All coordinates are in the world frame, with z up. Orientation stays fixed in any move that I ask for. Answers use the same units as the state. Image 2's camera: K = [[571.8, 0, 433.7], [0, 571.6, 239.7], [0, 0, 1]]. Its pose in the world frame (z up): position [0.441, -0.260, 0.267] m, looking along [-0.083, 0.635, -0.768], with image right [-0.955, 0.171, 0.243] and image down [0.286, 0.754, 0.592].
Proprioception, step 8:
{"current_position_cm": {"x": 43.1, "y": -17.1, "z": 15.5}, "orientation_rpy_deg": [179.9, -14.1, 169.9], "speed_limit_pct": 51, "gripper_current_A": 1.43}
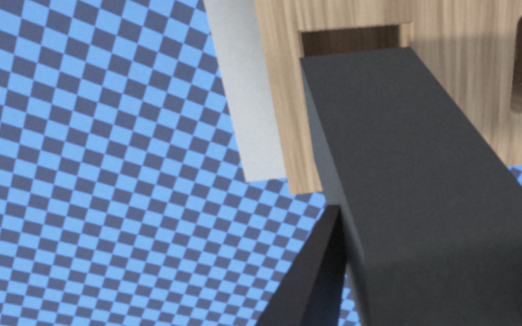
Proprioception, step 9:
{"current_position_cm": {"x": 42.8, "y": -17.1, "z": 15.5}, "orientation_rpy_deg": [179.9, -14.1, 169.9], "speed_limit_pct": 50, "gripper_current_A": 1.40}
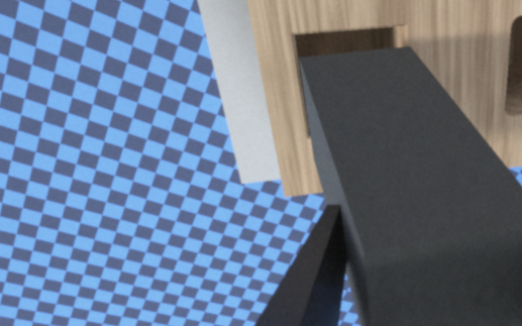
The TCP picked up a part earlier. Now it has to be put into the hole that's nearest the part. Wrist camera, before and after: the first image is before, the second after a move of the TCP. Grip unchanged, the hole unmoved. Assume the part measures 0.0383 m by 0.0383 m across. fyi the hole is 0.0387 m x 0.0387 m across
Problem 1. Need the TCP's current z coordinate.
15.5 cm
